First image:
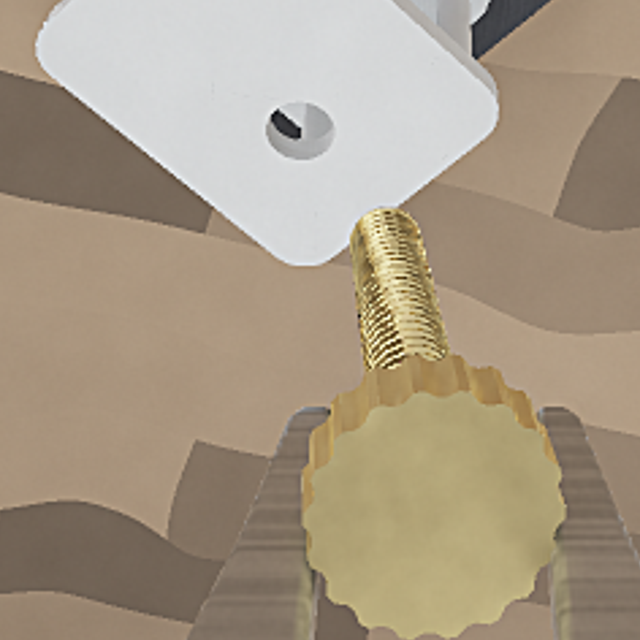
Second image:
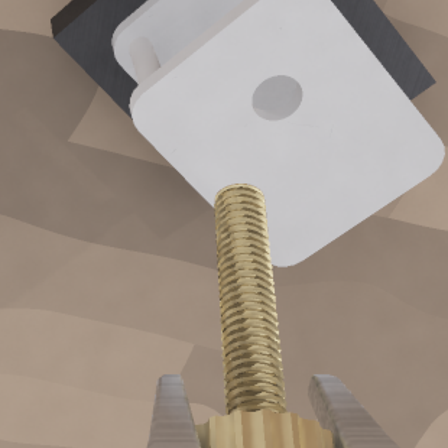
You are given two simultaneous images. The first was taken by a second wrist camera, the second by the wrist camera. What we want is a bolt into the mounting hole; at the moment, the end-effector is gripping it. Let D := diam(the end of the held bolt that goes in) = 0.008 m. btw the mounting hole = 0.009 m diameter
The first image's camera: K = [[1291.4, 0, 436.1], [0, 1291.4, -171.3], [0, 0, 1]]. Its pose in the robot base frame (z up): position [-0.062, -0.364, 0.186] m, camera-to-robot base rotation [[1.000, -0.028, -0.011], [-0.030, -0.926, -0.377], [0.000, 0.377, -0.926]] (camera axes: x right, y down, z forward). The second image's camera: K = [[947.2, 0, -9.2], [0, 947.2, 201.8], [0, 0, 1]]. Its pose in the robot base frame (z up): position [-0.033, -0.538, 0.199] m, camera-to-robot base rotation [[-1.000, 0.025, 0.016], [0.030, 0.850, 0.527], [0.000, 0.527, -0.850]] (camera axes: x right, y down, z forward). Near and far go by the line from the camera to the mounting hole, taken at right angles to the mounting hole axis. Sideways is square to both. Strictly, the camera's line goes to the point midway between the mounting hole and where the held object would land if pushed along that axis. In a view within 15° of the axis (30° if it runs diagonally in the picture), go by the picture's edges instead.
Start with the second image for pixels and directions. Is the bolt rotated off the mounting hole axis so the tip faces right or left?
Right
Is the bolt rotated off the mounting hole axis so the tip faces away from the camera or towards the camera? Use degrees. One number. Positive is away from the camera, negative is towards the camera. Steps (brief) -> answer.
Tip at (239, 198)
30 mm back along its center line: (252, 361)
If it were straight, that would be at (290, 319)
The difference has a component of 31.3 px away from the camera
At about 5.72 px/mm, that's 31.3 / 5.72 = 5.5 mm
Its tail end leans asin(5.5 / 30) = 11° that way, so its tip points towards the camera
So: -11
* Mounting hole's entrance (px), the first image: (300, 131)
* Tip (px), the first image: (385, 240)
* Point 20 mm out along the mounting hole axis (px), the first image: (283, 234)
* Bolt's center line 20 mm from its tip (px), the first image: (401, 328)
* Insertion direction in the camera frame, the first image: [0.00, -0.38, 0.93]
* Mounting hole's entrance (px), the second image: (277, 98)
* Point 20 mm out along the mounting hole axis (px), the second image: (309, 152)
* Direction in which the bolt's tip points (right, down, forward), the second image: [0.11, -0.74, 0.66]
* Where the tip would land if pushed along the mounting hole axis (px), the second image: (206, 122)
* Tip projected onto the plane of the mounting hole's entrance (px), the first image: (393, 100)
